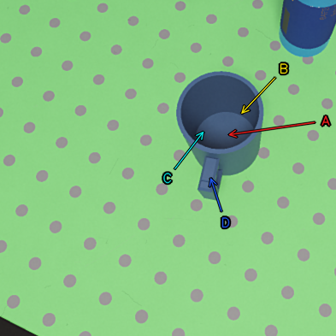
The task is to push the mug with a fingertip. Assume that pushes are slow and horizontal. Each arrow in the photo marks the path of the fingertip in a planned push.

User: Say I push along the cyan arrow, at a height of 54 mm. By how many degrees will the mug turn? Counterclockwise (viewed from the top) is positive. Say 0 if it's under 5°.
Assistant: -10
